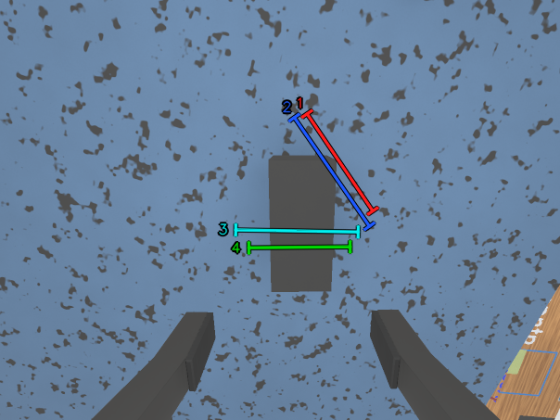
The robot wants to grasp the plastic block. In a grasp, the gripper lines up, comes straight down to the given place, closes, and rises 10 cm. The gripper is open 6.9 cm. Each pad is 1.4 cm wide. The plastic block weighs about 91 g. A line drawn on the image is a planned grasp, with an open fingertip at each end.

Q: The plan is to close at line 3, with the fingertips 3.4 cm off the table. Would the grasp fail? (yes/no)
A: no
